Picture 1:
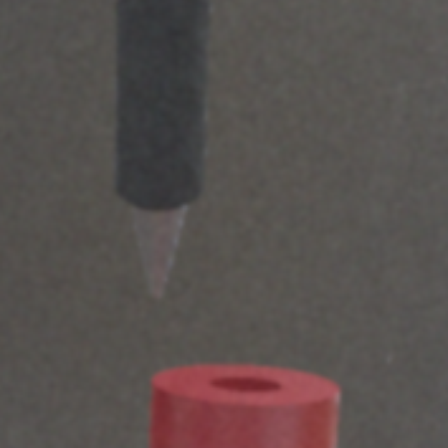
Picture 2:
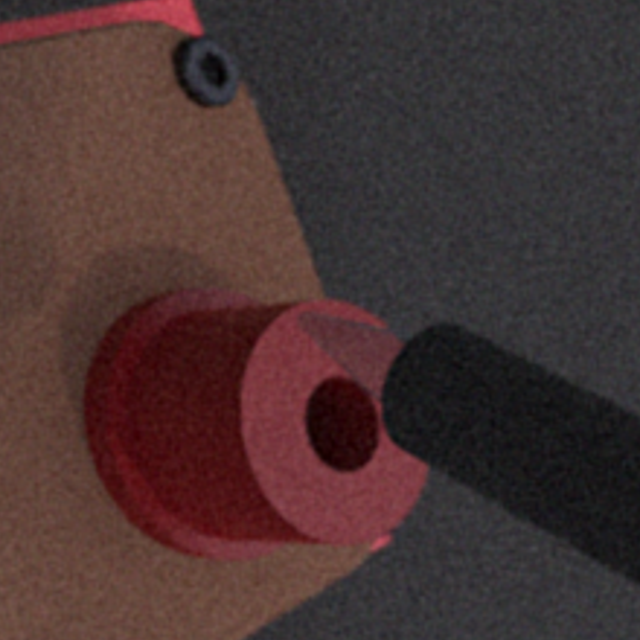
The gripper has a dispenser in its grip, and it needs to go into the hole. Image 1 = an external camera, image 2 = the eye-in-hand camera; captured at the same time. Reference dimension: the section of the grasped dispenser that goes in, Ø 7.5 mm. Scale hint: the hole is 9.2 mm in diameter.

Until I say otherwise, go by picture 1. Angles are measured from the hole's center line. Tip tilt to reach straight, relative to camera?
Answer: 22.5° toward the camera.
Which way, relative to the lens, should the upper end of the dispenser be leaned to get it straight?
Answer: Away from the lens
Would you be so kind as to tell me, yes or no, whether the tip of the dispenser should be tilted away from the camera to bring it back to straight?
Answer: No
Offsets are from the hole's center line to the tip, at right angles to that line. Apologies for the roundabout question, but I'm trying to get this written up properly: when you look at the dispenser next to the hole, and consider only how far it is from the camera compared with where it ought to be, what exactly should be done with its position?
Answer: Move it closer to the camera
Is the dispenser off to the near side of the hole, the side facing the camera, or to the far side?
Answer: far
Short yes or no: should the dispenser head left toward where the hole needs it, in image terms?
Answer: No
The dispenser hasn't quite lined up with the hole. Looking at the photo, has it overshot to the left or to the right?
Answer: It has overshot to the left.
